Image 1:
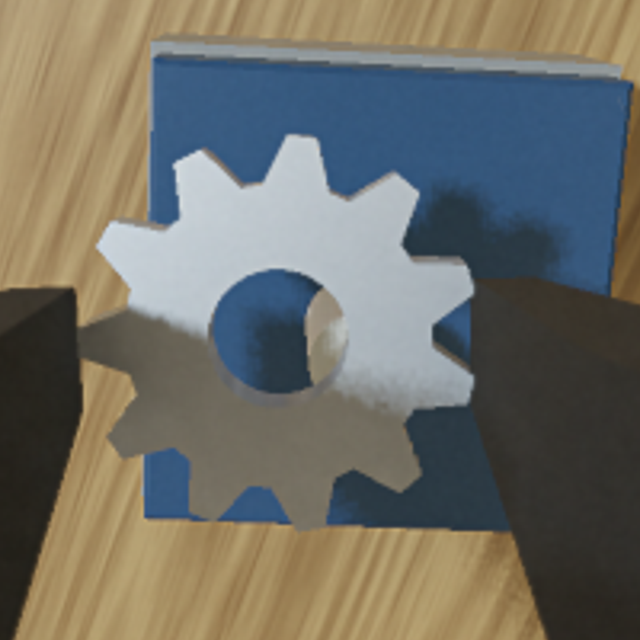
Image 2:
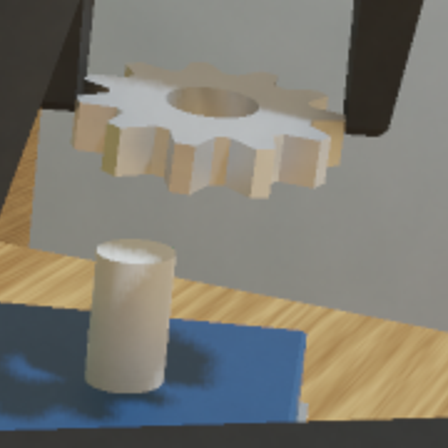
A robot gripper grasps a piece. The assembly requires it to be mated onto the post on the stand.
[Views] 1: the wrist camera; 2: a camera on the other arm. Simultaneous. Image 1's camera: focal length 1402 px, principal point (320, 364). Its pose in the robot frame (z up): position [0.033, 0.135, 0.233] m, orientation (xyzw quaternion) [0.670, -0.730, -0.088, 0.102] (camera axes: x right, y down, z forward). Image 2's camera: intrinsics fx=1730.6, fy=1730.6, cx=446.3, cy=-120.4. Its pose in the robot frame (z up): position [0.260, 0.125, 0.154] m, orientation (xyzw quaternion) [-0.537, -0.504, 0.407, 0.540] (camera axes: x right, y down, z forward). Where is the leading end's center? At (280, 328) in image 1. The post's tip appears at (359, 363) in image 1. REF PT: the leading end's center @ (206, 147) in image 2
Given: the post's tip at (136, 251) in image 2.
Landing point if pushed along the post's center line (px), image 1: (279, 288)
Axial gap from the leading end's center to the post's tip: 20.2 mm
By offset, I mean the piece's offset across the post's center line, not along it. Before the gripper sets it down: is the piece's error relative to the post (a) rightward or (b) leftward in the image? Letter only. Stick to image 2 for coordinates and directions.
a
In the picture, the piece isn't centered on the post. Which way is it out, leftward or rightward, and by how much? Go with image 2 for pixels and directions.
Rightward, 9.3 mm
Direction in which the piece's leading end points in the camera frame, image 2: [-0.15, 0.97, 0.17]
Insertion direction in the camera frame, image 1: [-0.03, -0.27, 0.96]
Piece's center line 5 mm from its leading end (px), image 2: (210, 117)
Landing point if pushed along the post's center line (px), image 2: (194, 275)
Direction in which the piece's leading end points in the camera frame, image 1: [0.00, -0.18, 0.98]
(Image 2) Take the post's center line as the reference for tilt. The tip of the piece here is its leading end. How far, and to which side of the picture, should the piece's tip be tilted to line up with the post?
2° to the right
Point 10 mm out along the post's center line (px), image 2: (142, 190)
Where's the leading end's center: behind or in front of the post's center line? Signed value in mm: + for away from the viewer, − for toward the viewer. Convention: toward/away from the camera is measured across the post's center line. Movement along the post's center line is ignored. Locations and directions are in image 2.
-10.1
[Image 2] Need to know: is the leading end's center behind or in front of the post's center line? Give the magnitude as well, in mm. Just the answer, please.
In front, 10.1 mm
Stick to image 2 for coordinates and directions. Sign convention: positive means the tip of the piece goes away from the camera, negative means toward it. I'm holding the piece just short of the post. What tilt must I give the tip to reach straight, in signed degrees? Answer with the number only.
-5
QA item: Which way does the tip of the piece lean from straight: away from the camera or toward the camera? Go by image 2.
The tip leans 5° away from the camera.
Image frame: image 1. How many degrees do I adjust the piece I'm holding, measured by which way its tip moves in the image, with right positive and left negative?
-2°
